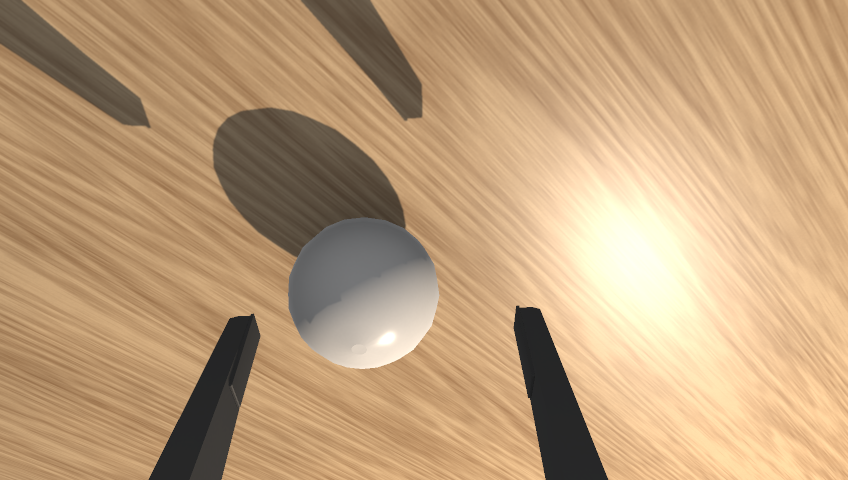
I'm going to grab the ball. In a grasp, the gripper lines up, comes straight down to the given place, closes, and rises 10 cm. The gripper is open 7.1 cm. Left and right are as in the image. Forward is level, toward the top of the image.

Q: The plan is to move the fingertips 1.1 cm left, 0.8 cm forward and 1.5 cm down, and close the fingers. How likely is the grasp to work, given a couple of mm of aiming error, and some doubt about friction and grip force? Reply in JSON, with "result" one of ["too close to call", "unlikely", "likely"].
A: {"result": "unlikely"}

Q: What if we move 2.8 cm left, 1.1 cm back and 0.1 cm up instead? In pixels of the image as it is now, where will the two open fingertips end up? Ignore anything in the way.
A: [165, 355] and [414, 348]

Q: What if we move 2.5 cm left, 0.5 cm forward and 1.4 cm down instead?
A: [176, 279] and [422, 272]

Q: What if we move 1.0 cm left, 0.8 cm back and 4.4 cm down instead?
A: [260, 247] and [463, 241]
